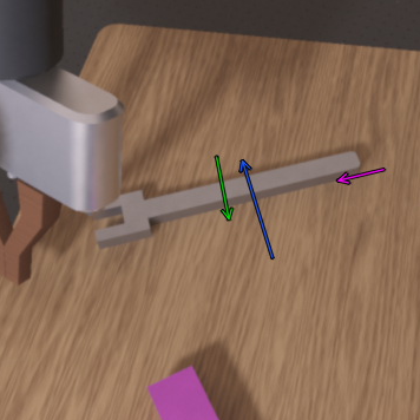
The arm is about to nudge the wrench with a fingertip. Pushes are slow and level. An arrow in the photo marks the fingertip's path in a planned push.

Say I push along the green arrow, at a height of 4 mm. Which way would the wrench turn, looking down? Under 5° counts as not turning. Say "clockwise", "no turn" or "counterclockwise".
clockwise
